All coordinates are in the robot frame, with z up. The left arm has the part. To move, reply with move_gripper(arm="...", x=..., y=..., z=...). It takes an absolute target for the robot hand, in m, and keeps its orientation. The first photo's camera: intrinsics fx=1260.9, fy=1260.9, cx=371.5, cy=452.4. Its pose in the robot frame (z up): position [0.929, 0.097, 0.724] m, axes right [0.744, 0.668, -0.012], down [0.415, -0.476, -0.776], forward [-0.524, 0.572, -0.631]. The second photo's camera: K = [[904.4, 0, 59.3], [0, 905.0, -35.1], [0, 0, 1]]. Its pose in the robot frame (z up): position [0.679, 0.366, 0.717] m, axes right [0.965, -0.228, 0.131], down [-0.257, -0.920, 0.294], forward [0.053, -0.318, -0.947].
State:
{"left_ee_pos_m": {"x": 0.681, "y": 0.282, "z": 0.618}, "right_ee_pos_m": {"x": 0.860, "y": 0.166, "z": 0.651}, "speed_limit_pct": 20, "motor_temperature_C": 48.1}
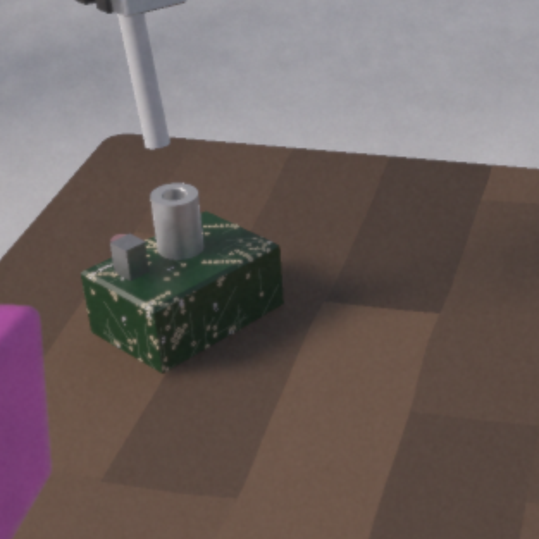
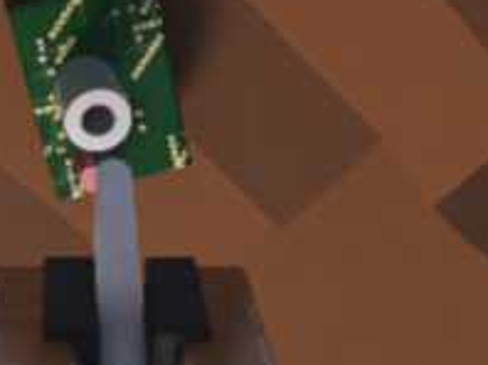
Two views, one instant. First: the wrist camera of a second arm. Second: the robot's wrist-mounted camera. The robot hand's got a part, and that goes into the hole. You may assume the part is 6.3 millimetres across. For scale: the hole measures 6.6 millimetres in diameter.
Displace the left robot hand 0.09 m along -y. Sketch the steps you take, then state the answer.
Now at {"x": 0.681, "y": 0.282, "z": 0.618}
Move by {"x": 0.000, "y": -0.090, "z": 0.000}
x: 0.681 + 0.000 = 0.681
y: 0.282 - 0.090 = 0.192
z: 0.618 + 0.000 = 0.618
Final answer: move_gripper(arm="left", x=0.681, y=0.192, z=0.618)

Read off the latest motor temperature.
48.1 C
